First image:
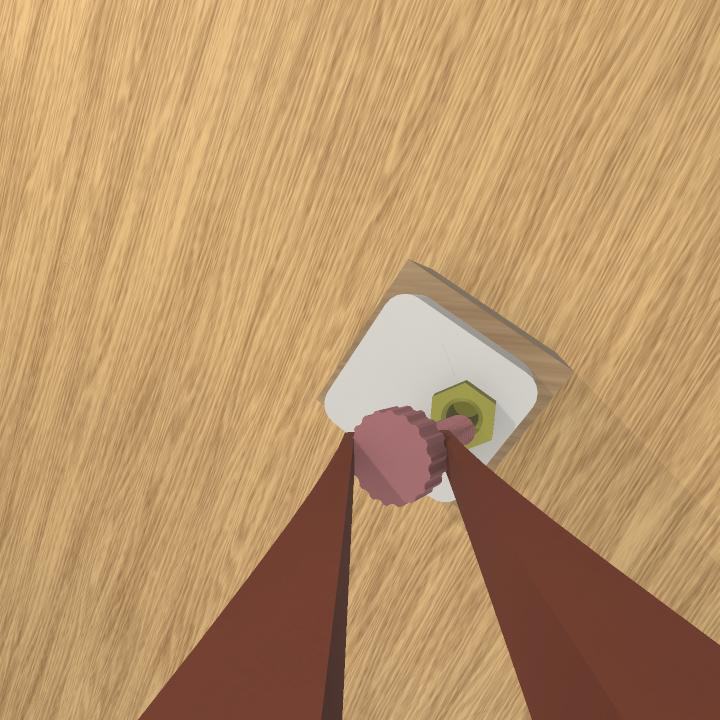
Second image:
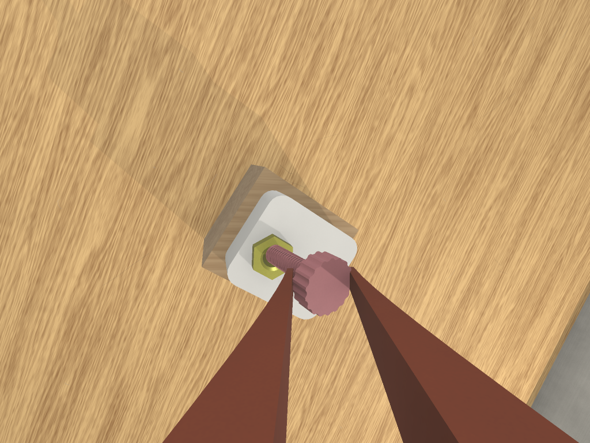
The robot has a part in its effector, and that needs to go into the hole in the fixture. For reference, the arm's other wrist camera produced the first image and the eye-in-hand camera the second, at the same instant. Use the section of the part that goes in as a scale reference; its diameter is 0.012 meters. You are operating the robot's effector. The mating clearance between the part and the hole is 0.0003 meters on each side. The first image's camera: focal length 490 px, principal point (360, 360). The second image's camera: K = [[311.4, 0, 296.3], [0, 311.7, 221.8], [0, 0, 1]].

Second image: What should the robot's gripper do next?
Swing the part's tail end 19° left and 3° up in the image, pivoting on its leading end. Move the part 3.9 mm down in the image. Then guide it straight in.

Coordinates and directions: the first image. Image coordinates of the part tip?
(461, 429)

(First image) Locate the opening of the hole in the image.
(461, 418)

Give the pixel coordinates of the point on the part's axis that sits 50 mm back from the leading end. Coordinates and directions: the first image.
(391, 456)

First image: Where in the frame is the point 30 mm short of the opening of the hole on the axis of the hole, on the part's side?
(453, 438)

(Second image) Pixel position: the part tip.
(273, 253)

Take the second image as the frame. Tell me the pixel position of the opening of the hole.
(273, 258)

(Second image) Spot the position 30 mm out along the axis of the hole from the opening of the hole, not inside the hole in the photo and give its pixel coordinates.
(284, 276)

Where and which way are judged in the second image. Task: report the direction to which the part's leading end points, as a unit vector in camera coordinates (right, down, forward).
[-0.56, -0.22, 0.80]

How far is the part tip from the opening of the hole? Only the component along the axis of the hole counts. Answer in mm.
3.0 mm

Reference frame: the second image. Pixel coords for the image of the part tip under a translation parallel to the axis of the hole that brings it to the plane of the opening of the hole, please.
(273, 252)

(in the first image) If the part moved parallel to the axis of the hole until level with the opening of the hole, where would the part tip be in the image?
(461, 427)
